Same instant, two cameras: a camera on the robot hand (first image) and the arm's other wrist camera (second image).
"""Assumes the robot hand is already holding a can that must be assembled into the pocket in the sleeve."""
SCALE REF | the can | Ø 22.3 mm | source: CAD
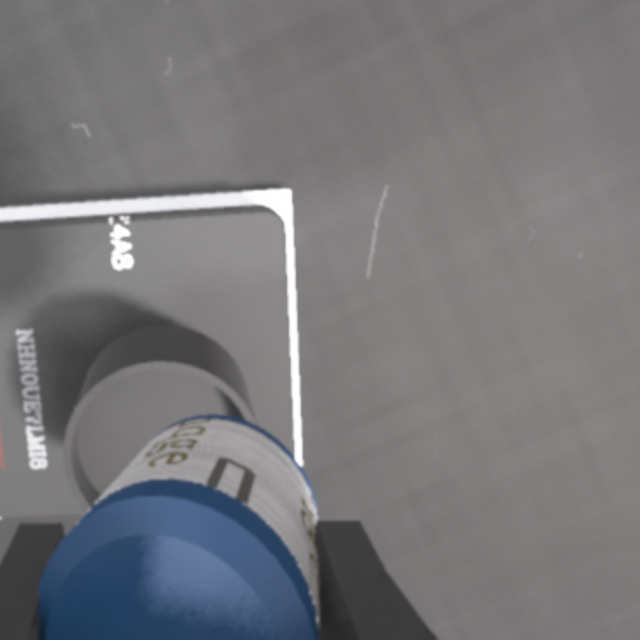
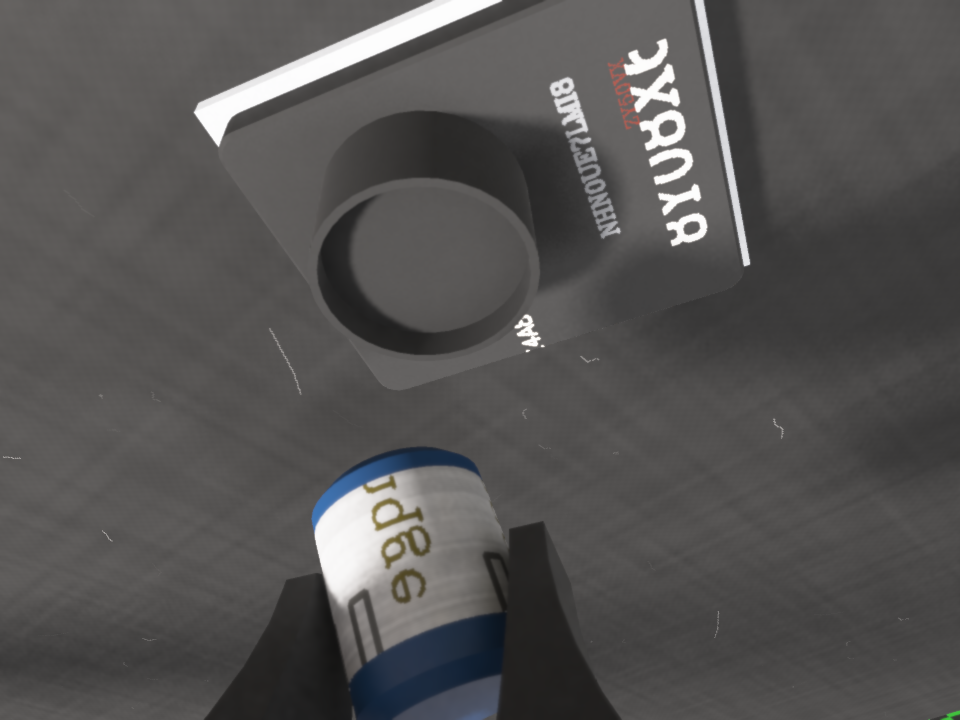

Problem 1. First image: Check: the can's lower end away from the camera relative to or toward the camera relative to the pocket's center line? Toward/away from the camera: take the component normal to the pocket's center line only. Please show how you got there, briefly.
The first image: leading end at x=222, y=505, pocket at x=162, y=456
The second image: leading end at x=394, y=487, pocket at x=424, y=279
Let g be the gap along the axis, d the offset away from the first image's camera, and s the offset to the right in the first image
s ≈ 8.2 mm
In the first image it looks 5.0 mm out along the axis: 0.51 g + 0.86 d - 0.06 s = 5.0
In the second image it looks 27.2 mm out along the axis: 0.62 g - 0.72 d + 0.29 s = 27.2
Solving: g = 28.1 mm, d = -10.3 mm
=> toward

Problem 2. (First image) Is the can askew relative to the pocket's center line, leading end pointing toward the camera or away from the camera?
away

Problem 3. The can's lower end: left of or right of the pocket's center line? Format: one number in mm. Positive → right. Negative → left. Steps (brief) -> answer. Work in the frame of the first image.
Leading end at x=222, y=505, pocket at x=162, y=456
Gap along the axis ≈ 28.0 mm
Pushed straight in, it lands at x=210, y=399
Its miss has a component of 49.1 px right
Scale that way ≈ 5.96 px/mm
Offset = 49.1 / 5.96 = 8.2 mm
=> +8.2

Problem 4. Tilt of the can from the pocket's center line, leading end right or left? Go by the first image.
right
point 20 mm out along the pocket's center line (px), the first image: x=157, y=537
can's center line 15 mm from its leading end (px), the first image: x=197, y=569
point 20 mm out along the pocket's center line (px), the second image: x=424, y=377
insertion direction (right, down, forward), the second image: [-0.05, -0.71, 0.71]
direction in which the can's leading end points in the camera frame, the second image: [-0.32, -0.75, 0.57]
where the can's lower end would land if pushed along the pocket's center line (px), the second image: x=399, y=341
